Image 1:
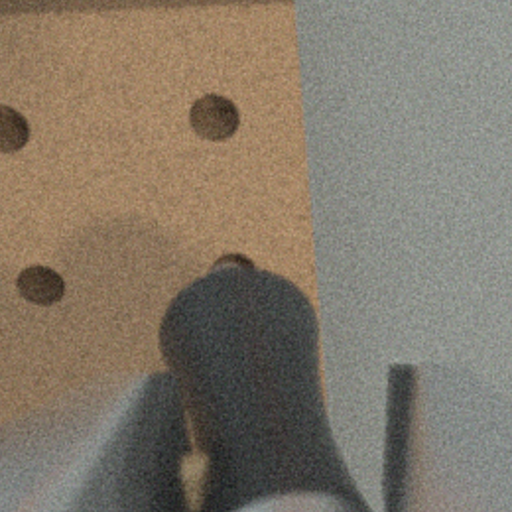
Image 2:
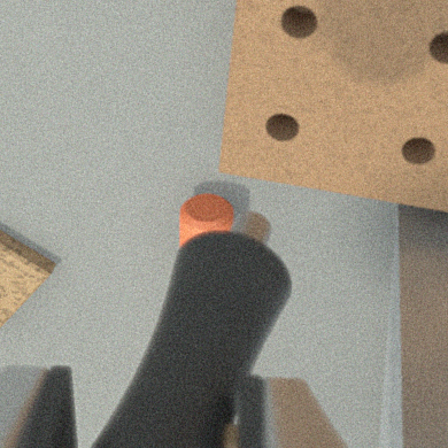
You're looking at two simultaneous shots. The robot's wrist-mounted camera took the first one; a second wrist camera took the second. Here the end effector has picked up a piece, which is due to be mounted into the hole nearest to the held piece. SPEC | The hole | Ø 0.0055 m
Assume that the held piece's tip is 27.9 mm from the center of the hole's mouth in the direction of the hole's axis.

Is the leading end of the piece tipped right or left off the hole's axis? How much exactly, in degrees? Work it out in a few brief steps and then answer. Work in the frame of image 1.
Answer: Leading end at (228, 285)
30 mm back along its center line: (273, 483)
If it were straight, that would be at (227, 490)
The difference has a component of 46.0 px right
At about 13.24 px/mm, that's 46.0 / 13.24 = 3.5 mm
Its rear end leans asin(3.5 / 30) = 7° that way, so its leading end points left
=> 7 degrees left
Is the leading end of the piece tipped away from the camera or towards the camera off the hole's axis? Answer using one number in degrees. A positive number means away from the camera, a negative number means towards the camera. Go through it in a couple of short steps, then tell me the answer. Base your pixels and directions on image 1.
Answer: Leading end at (228, 285)
30 mm back along its center line: (273, 483)
If it were straight, that would be at (227, 490)
The difference has a component of 5.7 px towards the camera
At about 10.07 px/mm, that's 5.7 / 10.07 = 0.6 mm
Its rear end leans asin(0.6 / 30) = 1° that way, so its leading end points away from the camera
=> 1
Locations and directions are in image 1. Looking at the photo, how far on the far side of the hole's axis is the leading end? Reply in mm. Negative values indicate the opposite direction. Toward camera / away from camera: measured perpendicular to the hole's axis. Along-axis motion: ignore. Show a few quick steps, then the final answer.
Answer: Image 1: leading end at (228, 285), hole at (214, 118)
Image 2: leading end at (253, 225), hole at (282, 127)
Let g be the gap along the axis, d the offset away from image 1's camera, and s the offset to the right in image 1
s ≈ 1.5 mm
In image 1 it looks 14.9 mm out along the axis: 0.41 g + 0.91 d - 0.01 s = 14.9
In image 2 it looks 12.9 mm out along the axis: 0.58 g - 0.81 d - 0.07 s = 12.9
Solving: g = 27.8 mm, d = 3.9 mm
=> 3.9
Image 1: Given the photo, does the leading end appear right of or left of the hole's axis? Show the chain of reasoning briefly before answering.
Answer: Leading end at (228, 285), hole at (214, 118)
Gap along the axis ≈ 27.9 mm
Pushed straight in, it lands at (228, 152)
Its miss has a component of 14.0 px right
Scale that way ≈ 9.42 px/mm
Offset = 14.0 / 9.42 = 1.5 mm
=> Right
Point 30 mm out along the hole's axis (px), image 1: (211, 260)
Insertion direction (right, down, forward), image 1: [-0.14, -0.65, 0.75]
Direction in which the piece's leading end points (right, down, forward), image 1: [-0.25, -0.63, 0.73]
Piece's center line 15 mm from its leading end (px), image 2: (217, 314)
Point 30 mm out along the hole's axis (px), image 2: (255, 261)
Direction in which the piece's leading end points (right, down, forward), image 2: [0.21, -0.52, 0.83]
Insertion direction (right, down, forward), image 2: [0.10, -0.54, 0.84]
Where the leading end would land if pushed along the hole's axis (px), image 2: (279, 106)
